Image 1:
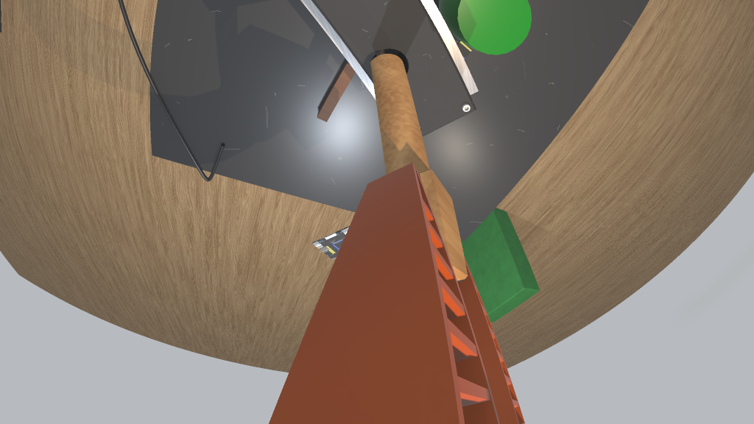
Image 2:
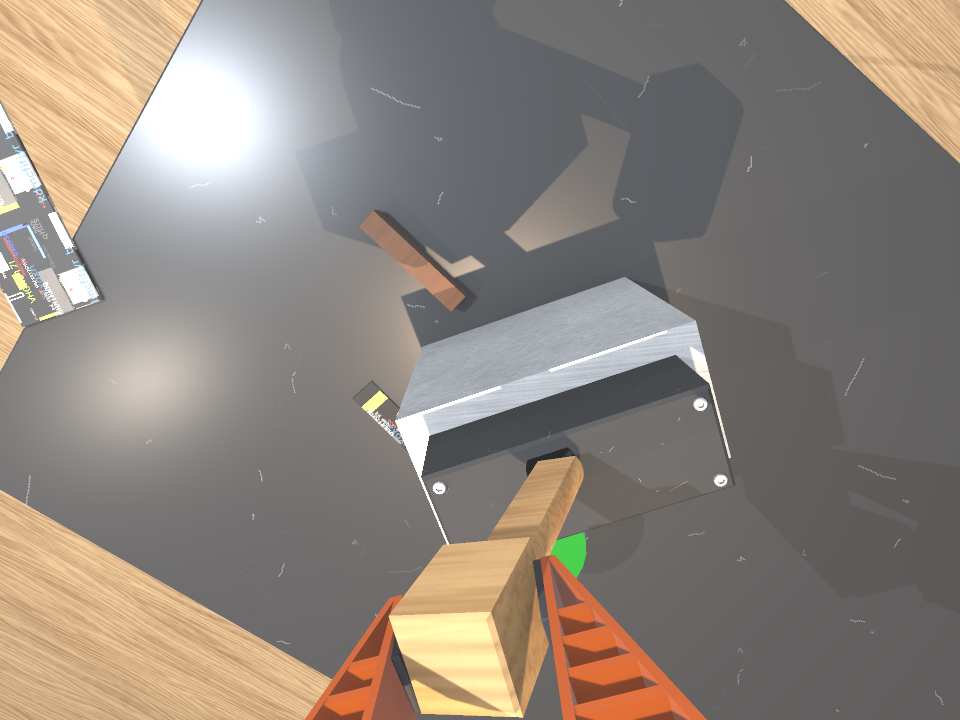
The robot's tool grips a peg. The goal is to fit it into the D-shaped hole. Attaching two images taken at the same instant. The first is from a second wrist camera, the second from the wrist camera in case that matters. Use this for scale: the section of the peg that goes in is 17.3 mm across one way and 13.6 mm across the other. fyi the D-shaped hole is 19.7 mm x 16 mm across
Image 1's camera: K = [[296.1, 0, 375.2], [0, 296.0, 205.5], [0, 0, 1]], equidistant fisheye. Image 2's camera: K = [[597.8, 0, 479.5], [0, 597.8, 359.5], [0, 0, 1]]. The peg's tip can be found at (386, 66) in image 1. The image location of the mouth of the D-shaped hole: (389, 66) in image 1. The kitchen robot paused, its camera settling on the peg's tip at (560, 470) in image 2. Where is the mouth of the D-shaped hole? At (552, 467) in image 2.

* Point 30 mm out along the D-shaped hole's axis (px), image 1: (395, 87)
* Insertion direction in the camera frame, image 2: [0.00, -0.28, 0.96]
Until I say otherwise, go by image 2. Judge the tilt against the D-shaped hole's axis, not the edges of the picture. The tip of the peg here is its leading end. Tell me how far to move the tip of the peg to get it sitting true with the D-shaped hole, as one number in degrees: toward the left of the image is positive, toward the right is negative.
19°
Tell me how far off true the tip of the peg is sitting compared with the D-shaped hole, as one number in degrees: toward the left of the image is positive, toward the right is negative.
-19°
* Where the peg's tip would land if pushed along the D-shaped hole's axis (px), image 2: (558, 463)
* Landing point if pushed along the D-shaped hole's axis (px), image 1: (385, 63)
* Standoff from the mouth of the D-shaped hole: 5 mm
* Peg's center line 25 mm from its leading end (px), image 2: (543, 501)
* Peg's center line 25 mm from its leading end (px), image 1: (392, 100)
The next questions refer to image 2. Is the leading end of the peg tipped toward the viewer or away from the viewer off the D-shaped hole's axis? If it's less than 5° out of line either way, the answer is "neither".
Away
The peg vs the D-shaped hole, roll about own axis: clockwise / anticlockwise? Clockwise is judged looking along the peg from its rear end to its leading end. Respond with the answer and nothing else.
Clockwise
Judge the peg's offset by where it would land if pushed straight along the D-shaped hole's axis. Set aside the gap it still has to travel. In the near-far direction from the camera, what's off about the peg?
It's too near the camera.
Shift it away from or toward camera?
Away
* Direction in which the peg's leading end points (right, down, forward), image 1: [-0.10, -0.90, 0.43]
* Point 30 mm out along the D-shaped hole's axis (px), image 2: (563, 509)
